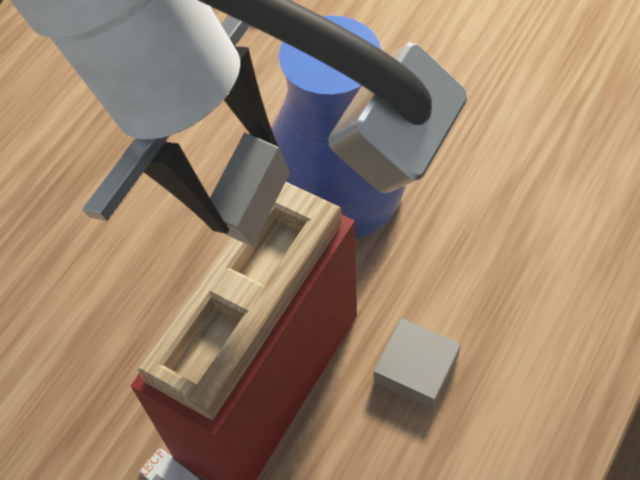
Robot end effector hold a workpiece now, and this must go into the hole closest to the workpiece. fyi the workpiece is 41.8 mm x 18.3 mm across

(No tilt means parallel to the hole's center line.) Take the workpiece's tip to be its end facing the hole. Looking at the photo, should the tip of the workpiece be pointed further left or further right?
It should be pointed further left.

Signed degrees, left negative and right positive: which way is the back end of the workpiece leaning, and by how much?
-6°

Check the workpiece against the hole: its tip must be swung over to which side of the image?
Left

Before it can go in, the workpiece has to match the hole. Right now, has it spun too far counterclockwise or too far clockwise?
counterclockwise

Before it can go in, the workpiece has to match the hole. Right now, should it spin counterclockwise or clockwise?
clockwise

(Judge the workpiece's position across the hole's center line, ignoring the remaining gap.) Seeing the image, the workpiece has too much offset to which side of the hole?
The left

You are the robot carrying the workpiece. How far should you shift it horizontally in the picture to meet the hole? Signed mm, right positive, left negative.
+3.0 mm

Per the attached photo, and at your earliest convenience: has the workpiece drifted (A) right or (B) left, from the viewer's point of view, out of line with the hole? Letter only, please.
B

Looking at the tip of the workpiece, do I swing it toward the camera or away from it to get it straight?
Toward
